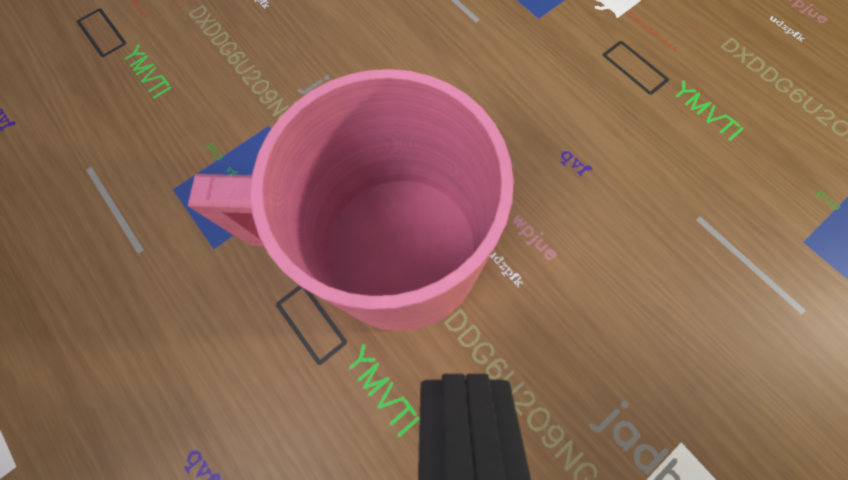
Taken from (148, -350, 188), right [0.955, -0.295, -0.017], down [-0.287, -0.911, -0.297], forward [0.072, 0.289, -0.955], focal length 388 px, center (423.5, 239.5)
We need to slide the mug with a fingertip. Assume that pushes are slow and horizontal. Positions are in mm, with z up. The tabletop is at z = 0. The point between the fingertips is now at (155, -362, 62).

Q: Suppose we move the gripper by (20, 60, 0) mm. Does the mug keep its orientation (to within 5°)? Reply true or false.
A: false

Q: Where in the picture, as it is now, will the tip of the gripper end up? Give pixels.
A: (462, 200)

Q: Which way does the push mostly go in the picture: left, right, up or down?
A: up

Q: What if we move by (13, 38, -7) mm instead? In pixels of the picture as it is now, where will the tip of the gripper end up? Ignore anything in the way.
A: (463, 268)

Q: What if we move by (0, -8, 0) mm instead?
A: (473, 421)

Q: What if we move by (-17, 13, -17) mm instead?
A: (403, 367)

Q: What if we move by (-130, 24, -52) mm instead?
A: (145, 421)
